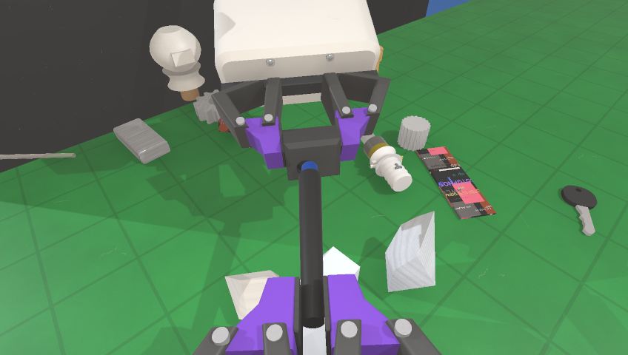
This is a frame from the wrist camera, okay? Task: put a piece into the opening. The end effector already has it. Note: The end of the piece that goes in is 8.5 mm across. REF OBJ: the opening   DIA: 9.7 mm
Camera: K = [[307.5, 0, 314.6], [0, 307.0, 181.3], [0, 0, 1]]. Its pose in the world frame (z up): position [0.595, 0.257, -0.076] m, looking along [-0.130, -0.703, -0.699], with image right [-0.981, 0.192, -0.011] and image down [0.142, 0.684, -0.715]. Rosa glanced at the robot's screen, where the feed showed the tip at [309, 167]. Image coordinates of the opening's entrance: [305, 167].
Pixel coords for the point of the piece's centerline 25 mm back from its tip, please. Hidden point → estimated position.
[310, 199]
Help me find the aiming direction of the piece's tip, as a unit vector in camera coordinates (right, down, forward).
[-0.03, -0.63, 0.77]
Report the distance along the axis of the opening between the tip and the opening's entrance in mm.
2.6 mm
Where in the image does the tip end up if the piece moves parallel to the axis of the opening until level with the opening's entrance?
[309, 164]
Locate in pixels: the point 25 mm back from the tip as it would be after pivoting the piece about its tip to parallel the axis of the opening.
[316, 199]
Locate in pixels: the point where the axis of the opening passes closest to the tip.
[305, 170]
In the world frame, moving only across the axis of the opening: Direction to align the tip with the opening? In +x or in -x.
+x
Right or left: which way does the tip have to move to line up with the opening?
left
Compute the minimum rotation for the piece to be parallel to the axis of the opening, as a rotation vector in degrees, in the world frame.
[0, -1, 6]
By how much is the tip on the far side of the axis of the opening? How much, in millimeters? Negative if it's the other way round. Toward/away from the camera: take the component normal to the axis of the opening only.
-1.7
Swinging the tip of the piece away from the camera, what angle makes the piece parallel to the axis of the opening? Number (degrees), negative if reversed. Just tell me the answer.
-1.0
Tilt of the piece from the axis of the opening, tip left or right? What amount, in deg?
6.4 degrees right
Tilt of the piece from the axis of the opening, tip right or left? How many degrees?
6.4 degrees right
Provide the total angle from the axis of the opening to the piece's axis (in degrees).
6.5
